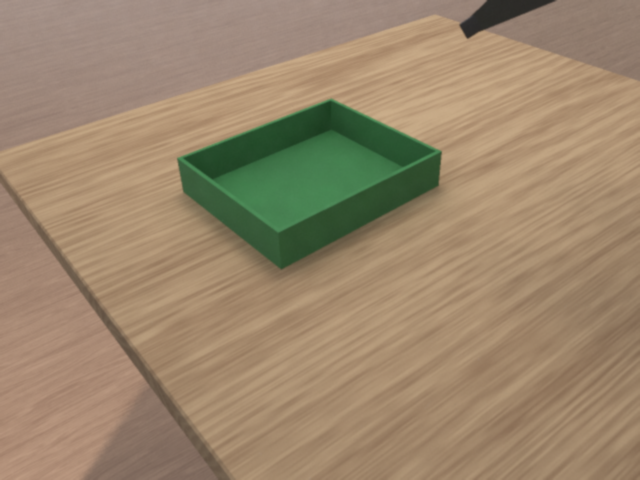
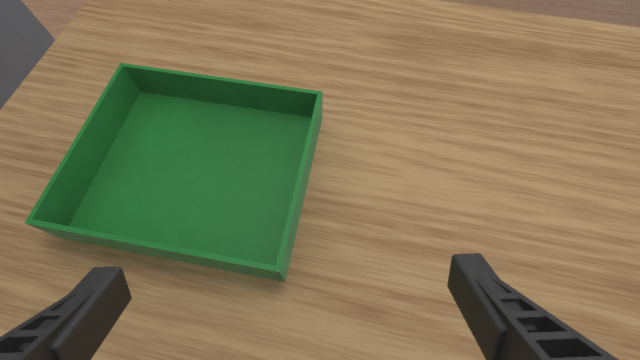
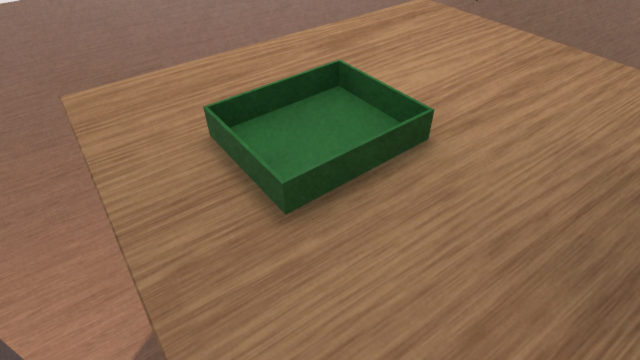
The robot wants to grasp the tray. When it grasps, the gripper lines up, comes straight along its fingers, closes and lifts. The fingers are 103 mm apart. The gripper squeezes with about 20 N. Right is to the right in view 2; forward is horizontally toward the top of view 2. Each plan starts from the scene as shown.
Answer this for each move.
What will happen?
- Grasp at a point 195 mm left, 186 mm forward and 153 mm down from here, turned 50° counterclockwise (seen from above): A finger hits the tray on the way in.
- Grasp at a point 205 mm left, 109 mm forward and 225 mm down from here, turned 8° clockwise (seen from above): A finger hits the table on the way in.
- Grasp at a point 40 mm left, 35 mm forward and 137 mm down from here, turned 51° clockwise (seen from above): It slips out of the fingers as they lift.
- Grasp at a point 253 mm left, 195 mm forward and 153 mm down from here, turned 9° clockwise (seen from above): A finger hits the tray on the way in.
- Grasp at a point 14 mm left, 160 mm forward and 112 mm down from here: The fingers miss it, and close on air.
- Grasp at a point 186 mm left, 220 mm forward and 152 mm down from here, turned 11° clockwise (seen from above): It's held firmly, and lifts cleanly.
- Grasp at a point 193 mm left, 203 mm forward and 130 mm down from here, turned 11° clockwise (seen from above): The fingers miss it, and close on air.
